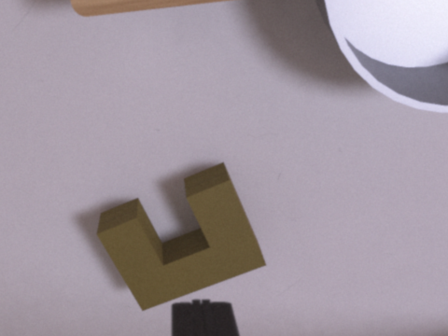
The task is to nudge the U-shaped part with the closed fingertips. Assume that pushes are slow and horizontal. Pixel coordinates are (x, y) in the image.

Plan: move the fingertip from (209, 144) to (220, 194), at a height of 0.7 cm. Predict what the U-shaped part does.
It slides, and turns clockwise by about 20° (seen from above).

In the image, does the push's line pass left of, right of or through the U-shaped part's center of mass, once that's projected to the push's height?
Right of it

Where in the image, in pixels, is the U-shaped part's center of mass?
(184, 243)
